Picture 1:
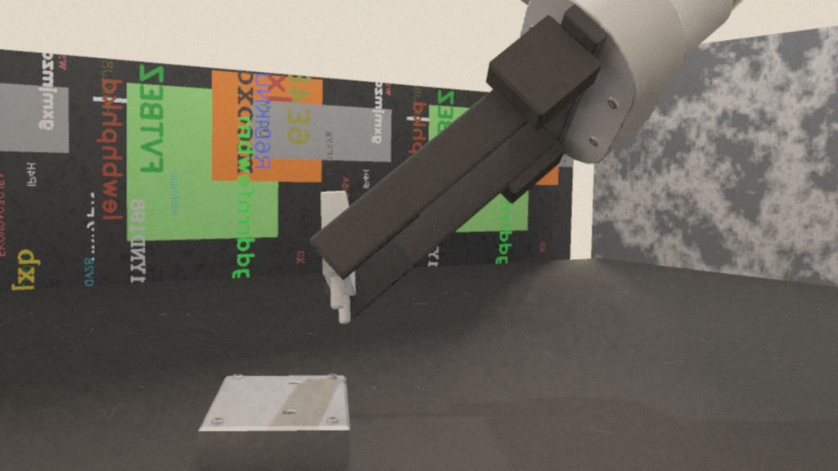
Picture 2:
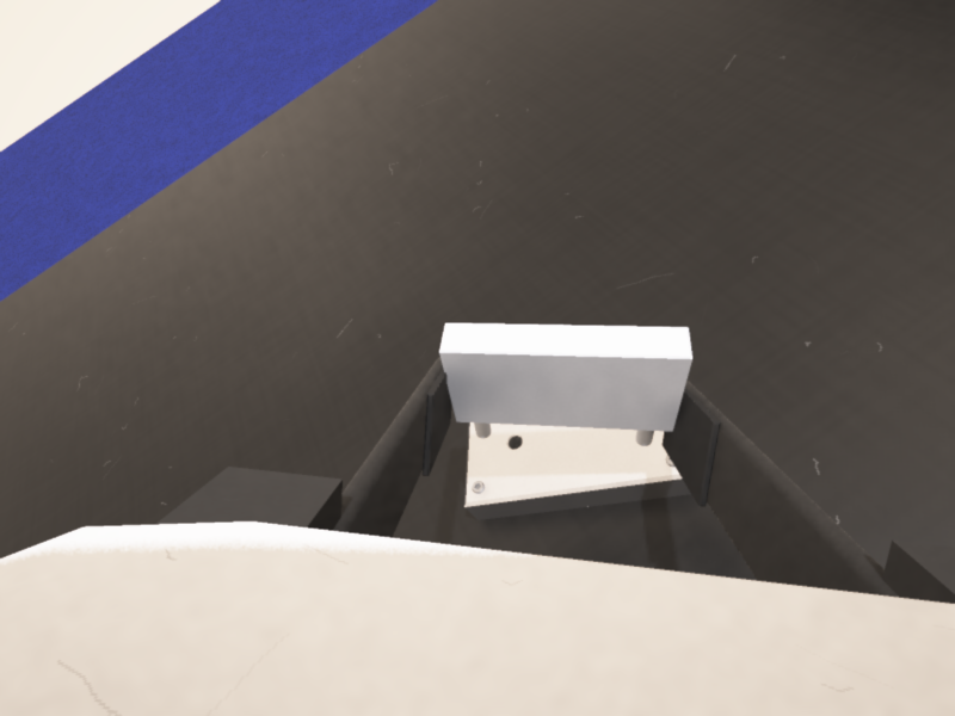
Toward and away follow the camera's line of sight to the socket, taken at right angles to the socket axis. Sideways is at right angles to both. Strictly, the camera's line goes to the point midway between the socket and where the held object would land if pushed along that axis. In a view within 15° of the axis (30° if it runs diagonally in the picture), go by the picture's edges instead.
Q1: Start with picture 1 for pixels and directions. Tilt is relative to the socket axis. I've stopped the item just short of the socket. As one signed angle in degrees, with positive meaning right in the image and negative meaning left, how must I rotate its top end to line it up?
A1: 2.0°
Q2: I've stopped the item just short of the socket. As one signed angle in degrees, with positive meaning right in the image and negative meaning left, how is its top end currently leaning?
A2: -2.0°
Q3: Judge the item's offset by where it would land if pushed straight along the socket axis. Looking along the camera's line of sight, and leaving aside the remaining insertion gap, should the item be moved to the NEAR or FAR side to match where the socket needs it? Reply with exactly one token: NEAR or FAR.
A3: NEAR
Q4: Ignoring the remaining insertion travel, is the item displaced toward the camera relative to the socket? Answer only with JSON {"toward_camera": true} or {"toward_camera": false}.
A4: {"toward_camera": false}
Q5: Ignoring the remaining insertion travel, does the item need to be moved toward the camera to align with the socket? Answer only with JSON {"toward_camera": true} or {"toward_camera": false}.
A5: {"toward_camera": true}
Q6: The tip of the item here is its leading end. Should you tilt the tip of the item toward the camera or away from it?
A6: away
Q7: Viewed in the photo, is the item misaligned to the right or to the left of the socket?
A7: Right
